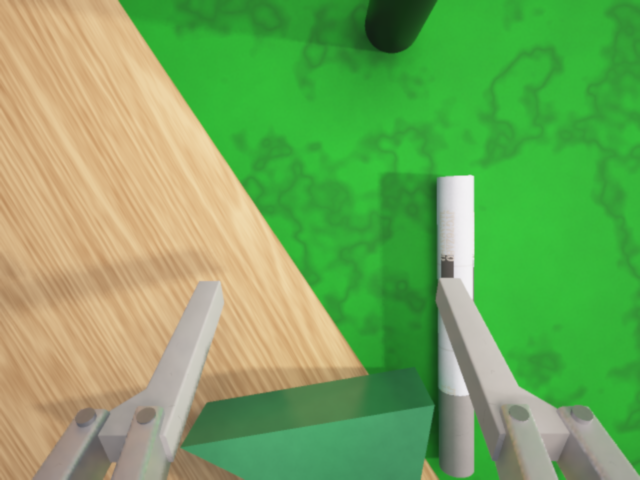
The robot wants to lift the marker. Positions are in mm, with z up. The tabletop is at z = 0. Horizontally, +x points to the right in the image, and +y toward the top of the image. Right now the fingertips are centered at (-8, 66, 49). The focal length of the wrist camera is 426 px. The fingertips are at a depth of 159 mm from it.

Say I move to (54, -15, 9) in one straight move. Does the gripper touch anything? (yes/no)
yes
